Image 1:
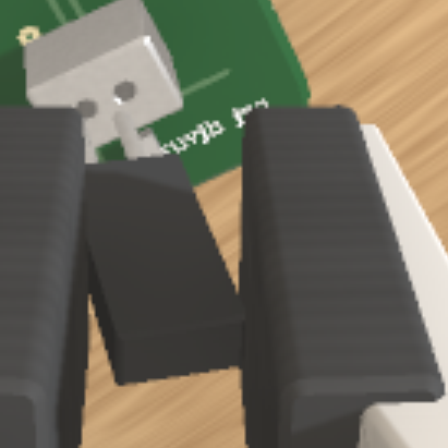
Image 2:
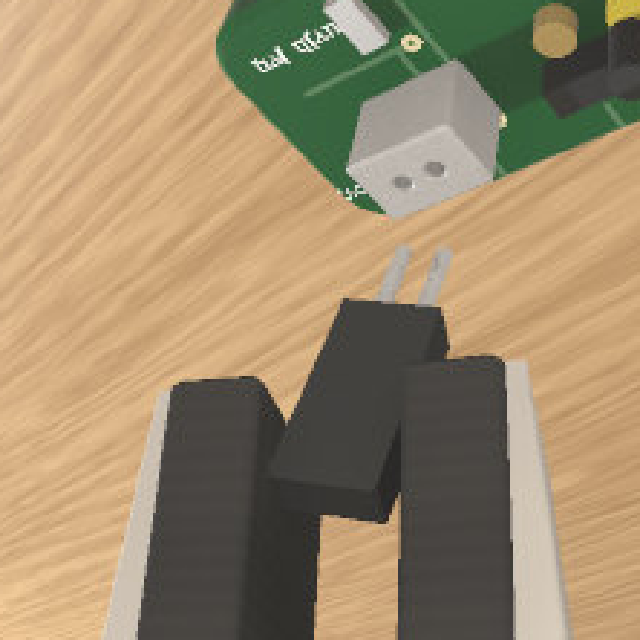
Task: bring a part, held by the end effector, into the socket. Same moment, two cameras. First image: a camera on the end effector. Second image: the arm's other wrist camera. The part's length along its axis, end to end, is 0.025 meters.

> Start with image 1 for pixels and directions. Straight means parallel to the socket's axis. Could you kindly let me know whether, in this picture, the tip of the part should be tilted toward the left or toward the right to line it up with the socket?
The tip should be tilted toward the right.
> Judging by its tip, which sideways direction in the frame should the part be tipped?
Right
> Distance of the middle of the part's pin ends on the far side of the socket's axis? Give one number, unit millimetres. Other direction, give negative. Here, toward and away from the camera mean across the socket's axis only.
-2.2
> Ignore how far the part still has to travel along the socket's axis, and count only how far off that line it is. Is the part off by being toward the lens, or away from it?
Toward the lens, 2.2 mm.
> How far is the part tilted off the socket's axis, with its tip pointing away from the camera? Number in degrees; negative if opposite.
-6.3
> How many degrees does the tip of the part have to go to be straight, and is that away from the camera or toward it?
6.3°, away from the camera
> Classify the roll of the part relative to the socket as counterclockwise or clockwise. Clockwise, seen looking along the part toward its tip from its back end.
clockwise
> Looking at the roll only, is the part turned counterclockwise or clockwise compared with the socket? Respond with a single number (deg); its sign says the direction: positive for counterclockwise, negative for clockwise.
-25.2
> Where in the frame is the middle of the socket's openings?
(106, 101)
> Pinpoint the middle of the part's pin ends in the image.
(99, 120)
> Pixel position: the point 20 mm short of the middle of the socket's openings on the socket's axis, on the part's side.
(129, 242)
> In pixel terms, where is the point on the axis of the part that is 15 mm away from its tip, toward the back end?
(143, 246)
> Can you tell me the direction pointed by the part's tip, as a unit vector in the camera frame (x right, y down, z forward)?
[-0.24, -0.44, 0.87]
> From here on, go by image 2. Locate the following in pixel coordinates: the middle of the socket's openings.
(418, 177)
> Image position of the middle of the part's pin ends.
(424, 252)
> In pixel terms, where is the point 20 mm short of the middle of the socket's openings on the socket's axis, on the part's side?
(382, 366)
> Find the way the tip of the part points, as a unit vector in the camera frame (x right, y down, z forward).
[0.31, -0.59, 0.74]
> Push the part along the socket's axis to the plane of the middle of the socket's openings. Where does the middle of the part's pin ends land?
(434, 194)
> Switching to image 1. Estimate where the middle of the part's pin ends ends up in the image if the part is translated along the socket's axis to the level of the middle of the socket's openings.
(93, 79)
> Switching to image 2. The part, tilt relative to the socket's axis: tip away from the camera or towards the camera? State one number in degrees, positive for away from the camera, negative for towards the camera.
3.2
